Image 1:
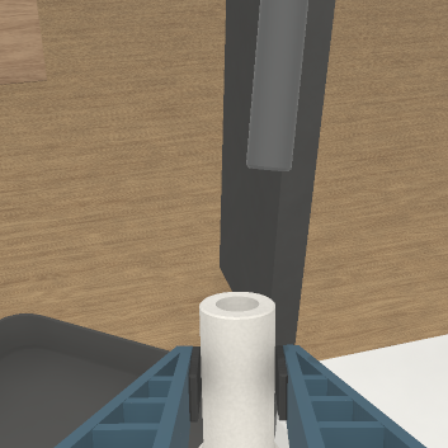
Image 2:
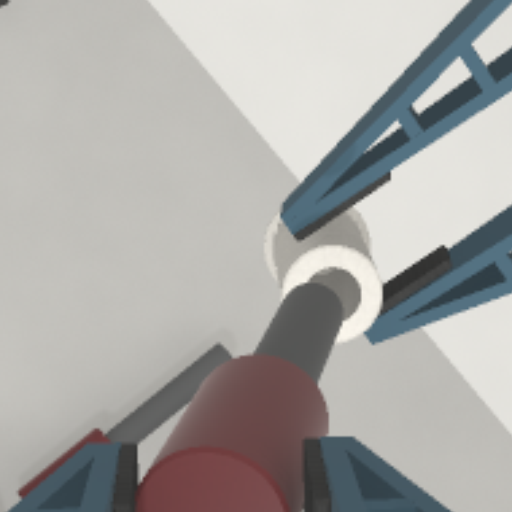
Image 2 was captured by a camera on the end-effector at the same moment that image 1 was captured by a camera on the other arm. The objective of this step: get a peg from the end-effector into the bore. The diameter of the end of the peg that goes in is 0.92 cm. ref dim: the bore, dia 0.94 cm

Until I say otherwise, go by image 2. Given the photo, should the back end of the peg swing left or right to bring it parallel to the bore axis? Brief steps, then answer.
Tip at (312, 312)
50 mm back along its center line: (258, 425)
If it were straight, that would be at (339, 419)
The difference has a component of 81.0 px left
At about 8.64 px/mm, that's 81.0 / 8.64 = 9.4 mm
Its back end leans asin(9.4 / 50) = 11° that way, so its tip points right
Final answer: right
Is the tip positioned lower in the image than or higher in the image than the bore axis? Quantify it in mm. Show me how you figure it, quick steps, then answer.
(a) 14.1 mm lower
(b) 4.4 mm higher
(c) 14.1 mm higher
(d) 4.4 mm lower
Tip at (312, 312), bore at (332, 295)
Gap along the axis ≈ 28.1 mm
Pushed straight in, it lands at (301, 269)
Its miss has a component of 26.6 px toward the top of the picture
Scale that way ≈ 6.08 px/mm
Offset = 26.6 / 6.08 = 4.4 mm
Final answer: b
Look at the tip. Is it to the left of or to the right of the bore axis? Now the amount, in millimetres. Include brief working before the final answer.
Tip at (312, 312), bore at (332, 295)
Gap along the axis ≈ 28.1 mm
Pushed straight in, it lands at (301, 269)
Its miss has a component of 31.2 px left
Scale that way ≈ 6.22 px/mm
Offset = 31.2 / 6.22 = 5.0 mm
Final answer: left, 5.0 mm
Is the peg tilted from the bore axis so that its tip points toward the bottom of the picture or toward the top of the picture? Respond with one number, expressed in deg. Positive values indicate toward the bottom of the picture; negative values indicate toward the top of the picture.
-1
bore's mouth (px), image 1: (237, 303)
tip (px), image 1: (268, 169)
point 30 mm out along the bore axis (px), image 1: (236, 161)
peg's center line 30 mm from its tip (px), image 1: (283, 8)
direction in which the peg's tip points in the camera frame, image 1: [-0.09, 0.96, 0.27]
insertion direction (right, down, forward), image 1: [0.00, 0.90, 0.43]
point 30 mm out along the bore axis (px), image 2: (347, 345)
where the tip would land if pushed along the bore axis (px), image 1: (267, 301)
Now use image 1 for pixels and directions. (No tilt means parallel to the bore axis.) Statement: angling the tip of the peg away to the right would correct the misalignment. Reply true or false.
true
